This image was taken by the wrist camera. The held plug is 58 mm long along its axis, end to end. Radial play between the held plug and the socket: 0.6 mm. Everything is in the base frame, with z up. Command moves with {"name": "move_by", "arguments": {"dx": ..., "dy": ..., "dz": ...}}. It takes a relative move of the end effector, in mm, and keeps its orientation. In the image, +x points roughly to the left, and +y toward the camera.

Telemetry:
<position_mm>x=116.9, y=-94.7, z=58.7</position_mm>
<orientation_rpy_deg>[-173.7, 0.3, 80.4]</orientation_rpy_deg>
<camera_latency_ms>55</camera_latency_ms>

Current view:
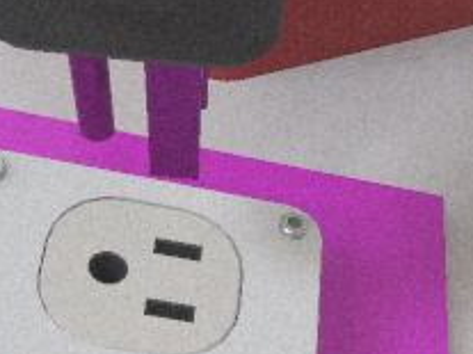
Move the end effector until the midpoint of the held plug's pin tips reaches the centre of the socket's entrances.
{"name": "move_by", "arguments": {"dx": -1.8, "dy": 0.3, "dz": -27.1}}
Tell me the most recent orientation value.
[-173.7, 0.3, 80.4]
